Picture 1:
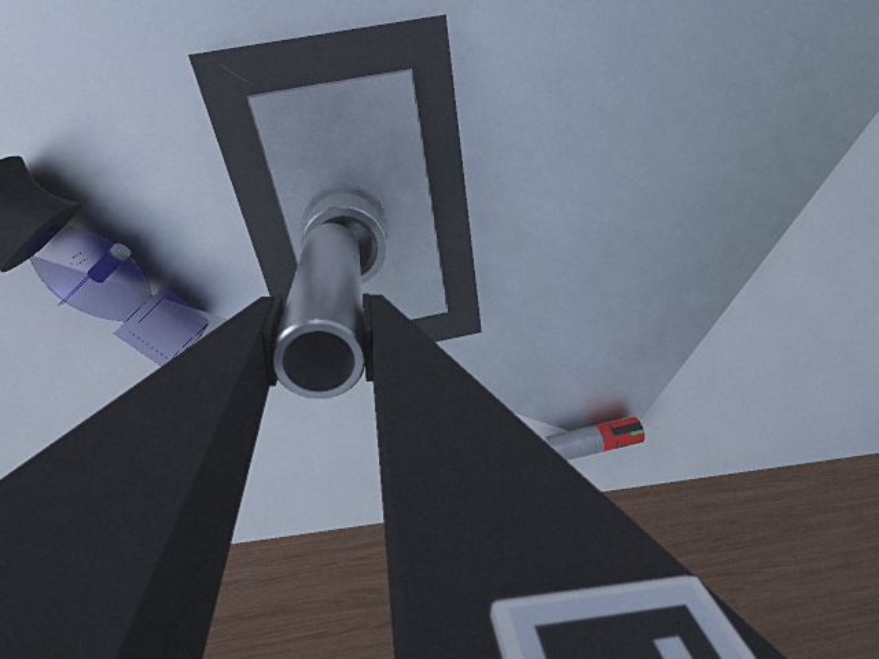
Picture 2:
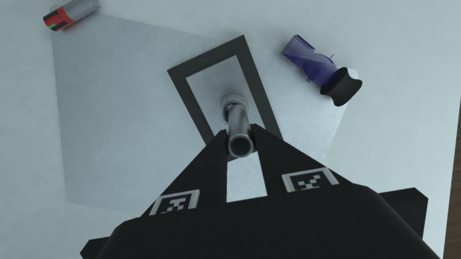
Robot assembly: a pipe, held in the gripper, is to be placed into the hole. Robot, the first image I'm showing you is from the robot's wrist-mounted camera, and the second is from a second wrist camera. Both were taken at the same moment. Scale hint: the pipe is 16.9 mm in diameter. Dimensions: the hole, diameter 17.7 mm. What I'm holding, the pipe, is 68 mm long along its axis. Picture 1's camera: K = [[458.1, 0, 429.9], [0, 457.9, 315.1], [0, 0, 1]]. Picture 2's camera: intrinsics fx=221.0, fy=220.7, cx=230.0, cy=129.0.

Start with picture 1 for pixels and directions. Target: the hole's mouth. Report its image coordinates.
(344, 248)

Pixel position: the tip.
(332, 249)

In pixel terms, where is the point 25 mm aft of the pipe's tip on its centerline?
(328, 277)

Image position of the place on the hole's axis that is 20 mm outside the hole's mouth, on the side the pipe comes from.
(344, 270)

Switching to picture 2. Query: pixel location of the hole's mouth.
(233, 113)

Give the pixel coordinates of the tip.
(237, 113)

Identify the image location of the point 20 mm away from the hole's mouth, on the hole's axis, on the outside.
(233, 121)

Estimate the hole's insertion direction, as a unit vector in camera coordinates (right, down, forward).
[0.01, -0.37, 0.93]

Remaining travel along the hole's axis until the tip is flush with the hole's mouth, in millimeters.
1.1 mm

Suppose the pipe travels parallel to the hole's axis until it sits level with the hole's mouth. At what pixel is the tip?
(237, 112)

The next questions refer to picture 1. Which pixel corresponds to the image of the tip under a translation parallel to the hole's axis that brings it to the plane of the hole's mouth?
(332, 248)

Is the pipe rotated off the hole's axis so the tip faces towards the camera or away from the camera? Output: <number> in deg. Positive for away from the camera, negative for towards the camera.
0.0

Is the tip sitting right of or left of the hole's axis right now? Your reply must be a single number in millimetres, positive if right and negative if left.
-3.9

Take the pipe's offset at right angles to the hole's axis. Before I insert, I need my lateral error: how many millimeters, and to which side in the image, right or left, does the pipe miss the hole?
3.9 mm, left
